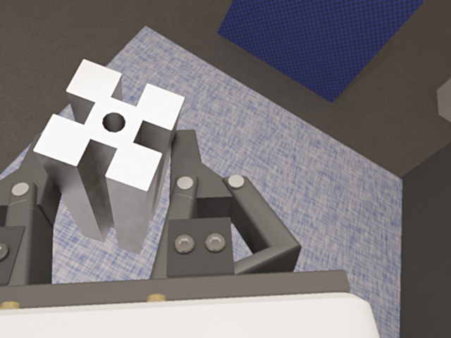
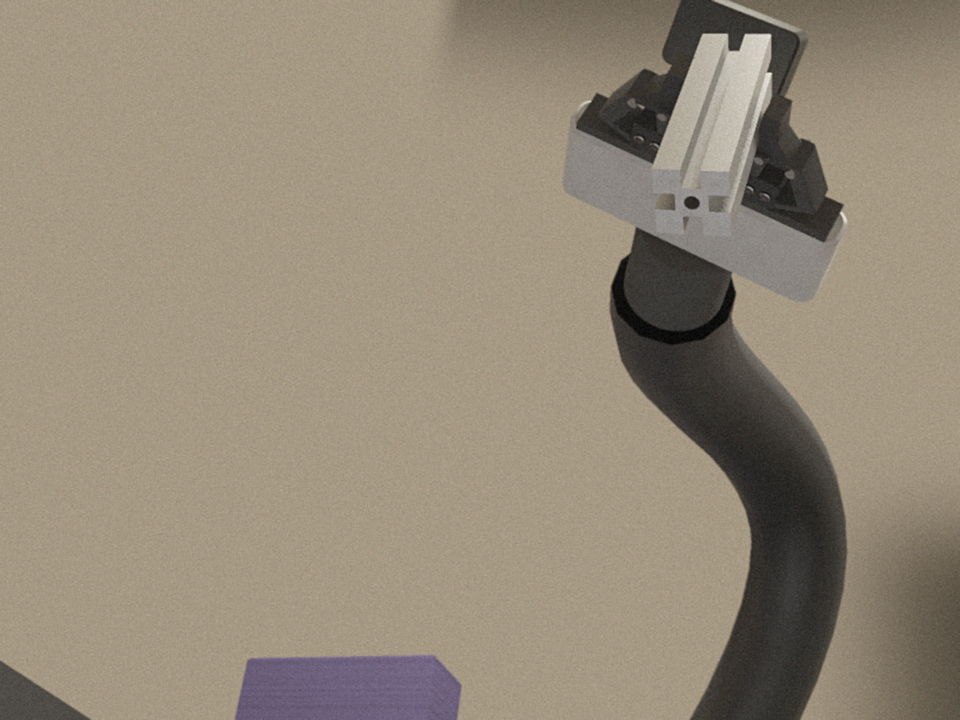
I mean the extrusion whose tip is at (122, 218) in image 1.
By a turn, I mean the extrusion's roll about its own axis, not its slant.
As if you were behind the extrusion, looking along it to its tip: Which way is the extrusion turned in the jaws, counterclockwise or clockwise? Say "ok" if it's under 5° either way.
clockwise

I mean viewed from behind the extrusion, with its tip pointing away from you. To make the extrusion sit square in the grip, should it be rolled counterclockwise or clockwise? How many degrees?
counterclockwise, 20°

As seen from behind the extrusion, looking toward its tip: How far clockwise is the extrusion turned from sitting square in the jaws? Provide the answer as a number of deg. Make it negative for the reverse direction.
20

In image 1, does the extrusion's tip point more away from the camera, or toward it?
away

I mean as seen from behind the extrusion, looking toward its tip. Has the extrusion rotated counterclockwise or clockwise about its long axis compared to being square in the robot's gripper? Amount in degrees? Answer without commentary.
clockwise, 20°
